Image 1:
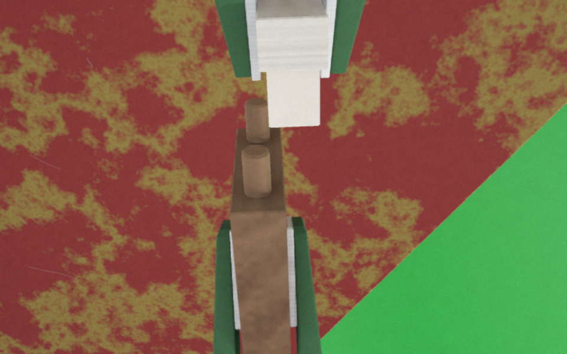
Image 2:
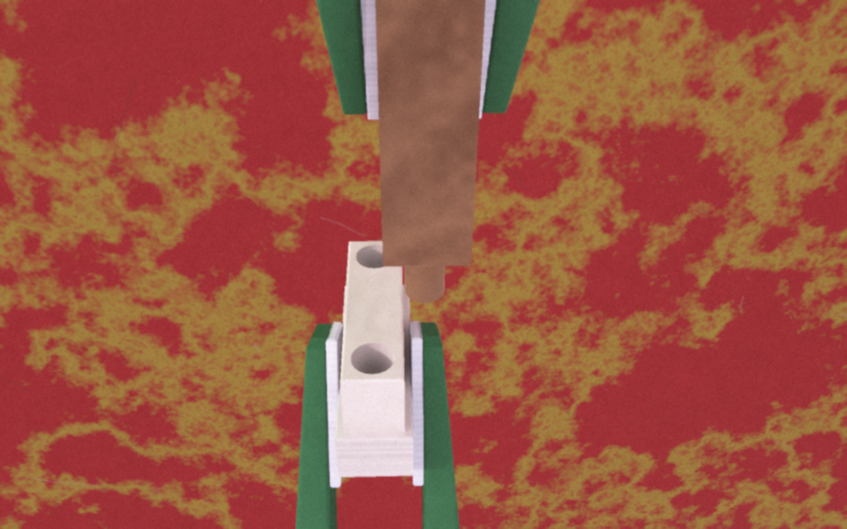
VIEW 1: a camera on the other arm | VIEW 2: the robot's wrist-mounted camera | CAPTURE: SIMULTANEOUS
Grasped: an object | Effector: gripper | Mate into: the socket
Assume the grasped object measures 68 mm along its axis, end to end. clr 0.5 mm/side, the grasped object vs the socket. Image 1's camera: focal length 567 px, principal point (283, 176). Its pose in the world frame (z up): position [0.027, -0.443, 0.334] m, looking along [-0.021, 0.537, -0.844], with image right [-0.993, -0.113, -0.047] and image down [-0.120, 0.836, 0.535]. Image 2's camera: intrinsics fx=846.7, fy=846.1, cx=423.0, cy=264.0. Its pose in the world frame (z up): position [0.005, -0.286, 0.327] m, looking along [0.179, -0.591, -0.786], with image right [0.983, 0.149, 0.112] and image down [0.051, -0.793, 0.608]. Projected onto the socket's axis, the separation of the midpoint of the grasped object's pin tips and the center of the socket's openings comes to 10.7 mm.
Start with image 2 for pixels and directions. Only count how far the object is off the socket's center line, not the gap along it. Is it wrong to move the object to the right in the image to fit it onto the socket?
Yes
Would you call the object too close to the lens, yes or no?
No
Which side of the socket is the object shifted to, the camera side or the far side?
The far side, 5 mm.
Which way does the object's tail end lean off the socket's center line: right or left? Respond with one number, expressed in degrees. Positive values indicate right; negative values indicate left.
0.0
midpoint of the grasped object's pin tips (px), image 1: (255, 123)
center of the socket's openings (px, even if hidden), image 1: (290, 91)
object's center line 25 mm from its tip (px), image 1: (260, 203)
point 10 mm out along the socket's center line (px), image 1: (291, 128)
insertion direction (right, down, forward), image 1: [-0.03, -0.85, -0.52]
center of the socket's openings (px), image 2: (373, 303)
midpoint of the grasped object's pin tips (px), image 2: (422, 241)
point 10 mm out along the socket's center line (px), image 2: (372, 261)
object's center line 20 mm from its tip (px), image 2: (422, 147)
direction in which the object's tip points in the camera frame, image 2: [-0.01, 0.78, 0.62]
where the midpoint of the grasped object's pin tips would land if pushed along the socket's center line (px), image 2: (421, 286)
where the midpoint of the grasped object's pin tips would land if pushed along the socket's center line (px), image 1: (253, 85)
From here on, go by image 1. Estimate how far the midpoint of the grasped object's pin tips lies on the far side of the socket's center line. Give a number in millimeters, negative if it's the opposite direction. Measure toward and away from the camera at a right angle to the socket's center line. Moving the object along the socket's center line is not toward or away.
+5
